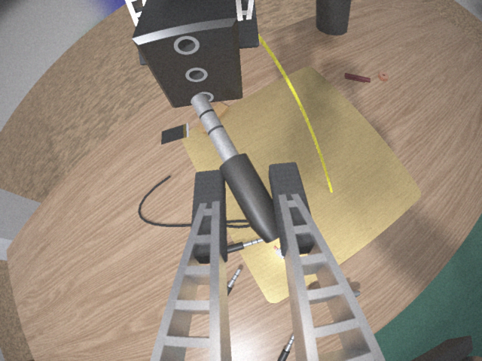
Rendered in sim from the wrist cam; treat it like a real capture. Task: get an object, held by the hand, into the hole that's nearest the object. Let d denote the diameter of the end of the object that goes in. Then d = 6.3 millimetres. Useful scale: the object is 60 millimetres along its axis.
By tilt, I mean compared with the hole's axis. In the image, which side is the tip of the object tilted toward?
Left
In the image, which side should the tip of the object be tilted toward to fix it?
Right
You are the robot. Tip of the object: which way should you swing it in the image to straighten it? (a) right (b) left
a
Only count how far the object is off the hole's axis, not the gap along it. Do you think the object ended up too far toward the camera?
Yes
